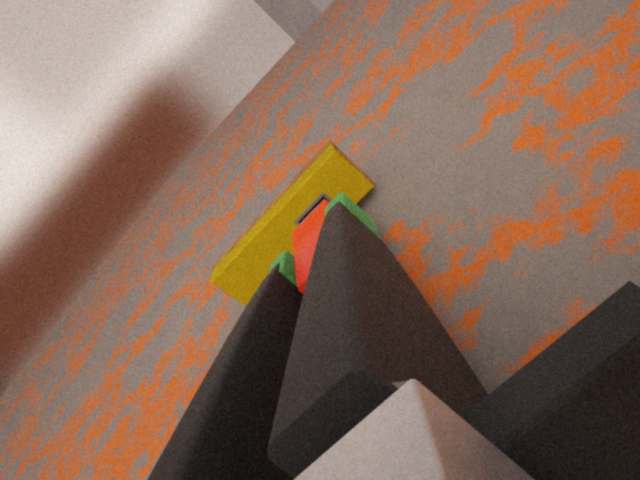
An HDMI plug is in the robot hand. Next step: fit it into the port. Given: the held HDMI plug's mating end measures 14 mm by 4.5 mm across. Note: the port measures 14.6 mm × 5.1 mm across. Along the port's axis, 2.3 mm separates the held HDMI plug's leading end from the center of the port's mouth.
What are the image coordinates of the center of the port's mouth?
(315, 213)

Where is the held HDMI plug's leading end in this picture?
(315, 215)

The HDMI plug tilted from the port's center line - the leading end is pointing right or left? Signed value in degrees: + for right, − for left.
0.9

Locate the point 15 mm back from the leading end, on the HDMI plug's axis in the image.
(319, 231)

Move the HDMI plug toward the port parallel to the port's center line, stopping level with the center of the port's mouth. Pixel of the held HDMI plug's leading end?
(315, 213)

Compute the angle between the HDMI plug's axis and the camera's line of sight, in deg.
22.8 deg

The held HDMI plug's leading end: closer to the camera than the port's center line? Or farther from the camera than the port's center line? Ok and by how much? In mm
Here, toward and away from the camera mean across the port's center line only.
0 mm

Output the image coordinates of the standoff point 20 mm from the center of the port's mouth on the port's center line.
(320, 233)
